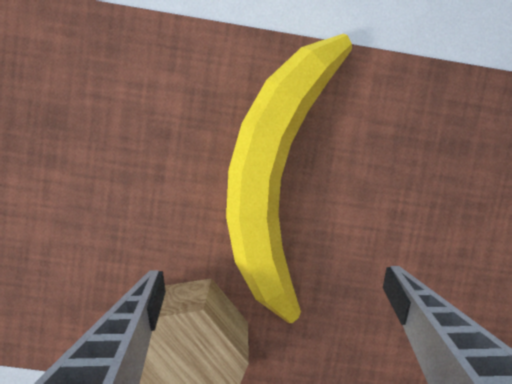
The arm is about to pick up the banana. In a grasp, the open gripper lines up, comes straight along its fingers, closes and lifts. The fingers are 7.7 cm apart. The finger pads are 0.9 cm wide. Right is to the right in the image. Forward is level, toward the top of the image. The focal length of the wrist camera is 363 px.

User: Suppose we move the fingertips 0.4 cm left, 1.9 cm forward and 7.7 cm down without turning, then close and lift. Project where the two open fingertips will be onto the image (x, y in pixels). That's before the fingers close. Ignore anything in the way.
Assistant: (187, 198) and (325, 197)

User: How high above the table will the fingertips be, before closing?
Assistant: 0.8 cm

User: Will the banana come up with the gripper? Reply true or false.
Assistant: true

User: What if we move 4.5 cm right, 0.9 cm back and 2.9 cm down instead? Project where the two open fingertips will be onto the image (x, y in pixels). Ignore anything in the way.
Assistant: (284, 277) and (459, 274)

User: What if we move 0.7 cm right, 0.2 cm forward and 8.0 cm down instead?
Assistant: (208, 229) and (343, 227)

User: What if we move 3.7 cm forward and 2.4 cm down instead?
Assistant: (175, 170) and (364, 168)

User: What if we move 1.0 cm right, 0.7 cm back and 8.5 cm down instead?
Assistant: (214, 241) and (345, 239)

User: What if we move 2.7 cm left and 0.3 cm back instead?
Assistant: (86, 290) and (308, 286)

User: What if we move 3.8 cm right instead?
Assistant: (274, 279) and (490, 276)

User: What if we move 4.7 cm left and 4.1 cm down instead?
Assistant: (80, 250) and (248, 247)
